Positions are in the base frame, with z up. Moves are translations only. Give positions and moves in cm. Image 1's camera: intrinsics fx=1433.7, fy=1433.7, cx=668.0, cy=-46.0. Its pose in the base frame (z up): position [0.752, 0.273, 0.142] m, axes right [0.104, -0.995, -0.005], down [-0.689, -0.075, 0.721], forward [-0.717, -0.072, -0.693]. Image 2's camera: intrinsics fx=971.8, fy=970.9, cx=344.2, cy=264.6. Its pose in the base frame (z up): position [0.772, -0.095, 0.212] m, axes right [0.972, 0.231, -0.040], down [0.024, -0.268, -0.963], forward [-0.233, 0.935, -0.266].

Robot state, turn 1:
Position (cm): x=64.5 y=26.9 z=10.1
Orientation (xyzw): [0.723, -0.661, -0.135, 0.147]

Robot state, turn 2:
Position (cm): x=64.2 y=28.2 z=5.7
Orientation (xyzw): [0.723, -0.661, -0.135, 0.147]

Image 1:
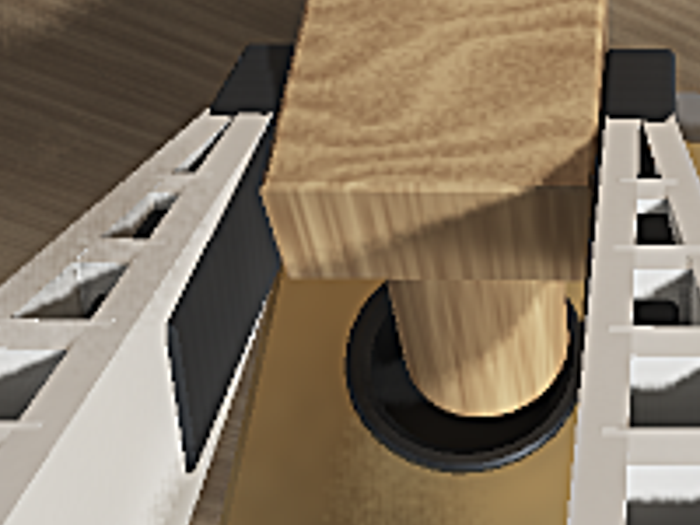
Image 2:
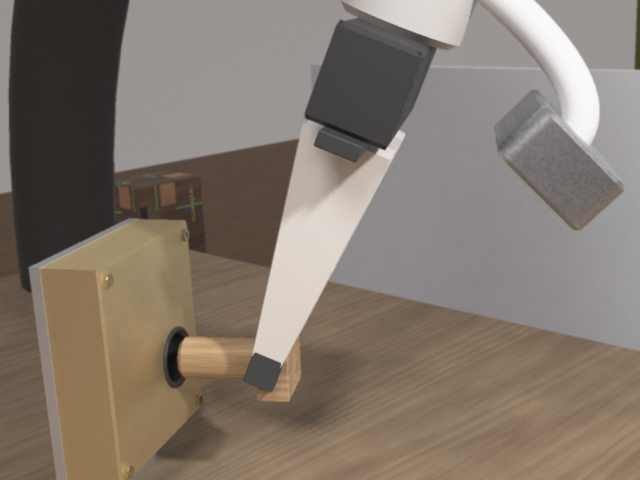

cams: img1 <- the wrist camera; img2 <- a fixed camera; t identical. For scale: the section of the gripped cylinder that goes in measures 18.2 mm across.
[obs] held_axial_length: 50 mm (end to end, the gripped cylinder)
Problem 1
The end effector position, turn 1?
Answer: x=64.5 y=26.9 z=10.1
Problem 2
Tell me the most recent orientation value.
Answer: [0.723, -0.661, -0.135, 0.147]
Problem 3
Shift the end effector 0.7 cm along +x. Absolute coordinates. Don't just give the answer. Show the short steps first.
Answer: Now at x=64.2 y=28.2 z=5.7
Move by x=0.7 y=0.0 z=0.0
x: 64.2 + 0.7 = 64.9
y: 28.2 + 0.0 = 28.2
z: 5.7 + 0.0 = 5.7
Answer: x=64.9 y=28.2 z=5.7
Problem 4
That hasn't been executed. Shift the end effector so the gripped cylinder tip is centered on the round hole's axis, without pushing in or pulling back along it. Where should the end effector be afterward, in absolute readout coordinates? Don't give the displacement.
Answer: x=64.2 y=28.4 z=5.6
